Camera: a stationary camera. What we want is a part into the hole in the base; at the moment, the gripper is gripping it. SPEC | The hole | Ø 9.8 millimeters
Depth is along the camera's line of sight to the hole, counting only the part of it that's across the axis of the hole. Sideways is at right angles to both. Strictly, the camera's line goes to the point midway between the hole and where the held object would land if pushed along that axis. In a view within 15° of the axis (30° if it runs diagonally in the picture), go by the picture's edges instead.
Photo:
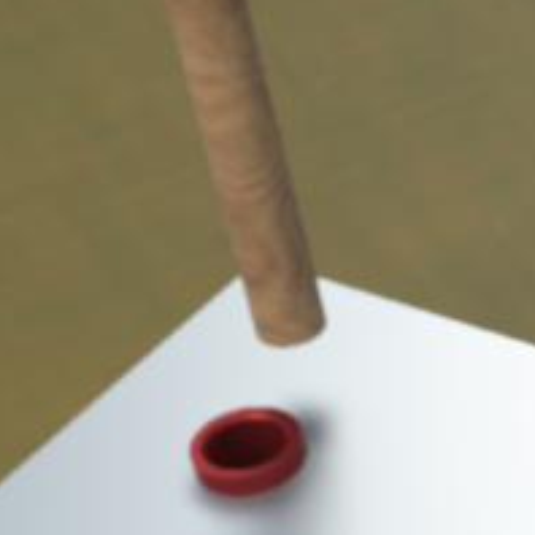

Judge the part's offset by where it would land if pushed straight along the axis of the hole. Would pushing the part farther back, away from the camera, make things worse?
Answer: Yes
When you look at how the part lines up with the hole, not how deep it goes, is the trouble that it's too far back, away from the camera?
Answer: Yes
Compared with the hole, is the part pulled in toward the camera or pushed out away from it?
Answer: Pushed out
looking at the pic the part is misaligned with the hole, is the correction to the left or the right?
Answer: to the left
